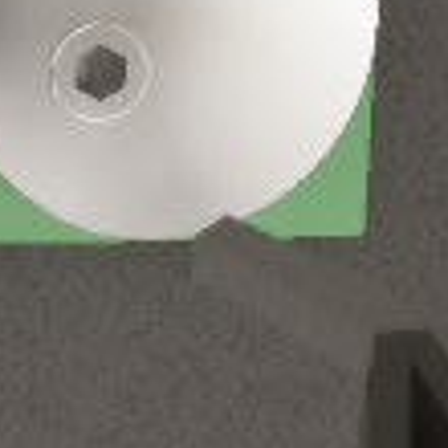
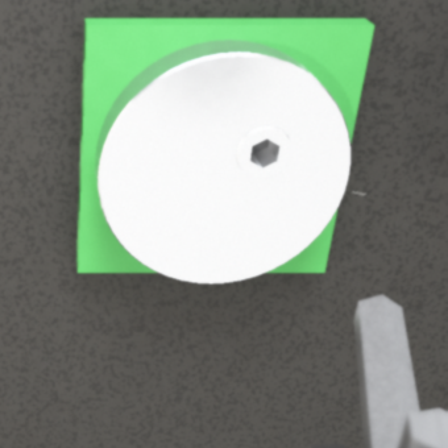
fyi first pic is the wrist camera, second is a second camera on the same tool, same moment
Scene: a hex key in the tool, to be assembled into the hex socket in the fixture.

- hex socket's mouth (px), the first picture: (100, 72)
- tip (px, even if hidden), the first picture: (222, 252)
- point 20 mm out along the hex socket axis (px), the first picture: (125, 103)
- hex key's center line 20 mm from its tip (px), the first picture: (345, 317)
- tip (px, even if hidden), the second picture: (377, 312)
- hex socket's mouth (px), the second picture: (264, 153)
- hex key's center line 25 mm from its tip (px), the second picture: (390, 414)
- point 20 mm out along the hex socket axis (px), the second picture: (288, 190)
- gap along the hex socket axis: 72 mm
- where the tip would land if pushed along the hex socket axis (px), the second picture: (264, 141)
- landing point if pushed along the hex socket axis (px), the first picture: (103, 95)
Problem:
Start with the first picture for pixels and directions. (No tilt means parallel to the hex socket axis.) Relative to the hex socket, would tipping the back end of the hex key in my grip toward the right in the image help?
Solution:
No
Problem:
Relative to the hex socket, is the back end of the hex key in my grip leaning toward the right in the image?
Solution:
Yes
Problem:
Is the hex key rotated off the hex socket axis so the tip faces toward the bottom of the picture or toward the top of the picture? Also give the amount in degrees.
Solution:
down, 1 degree
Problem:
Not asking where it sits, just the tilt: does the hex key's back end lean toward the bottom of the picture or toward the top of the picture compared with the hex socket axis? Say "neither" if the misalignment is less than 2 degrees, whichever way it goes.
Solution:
neither
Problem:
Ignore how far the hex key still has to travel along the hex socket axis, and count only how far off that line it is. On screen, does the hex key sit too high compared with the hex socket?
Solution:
No
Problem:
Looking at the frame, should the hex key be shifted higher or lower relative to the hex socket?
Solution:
Higher
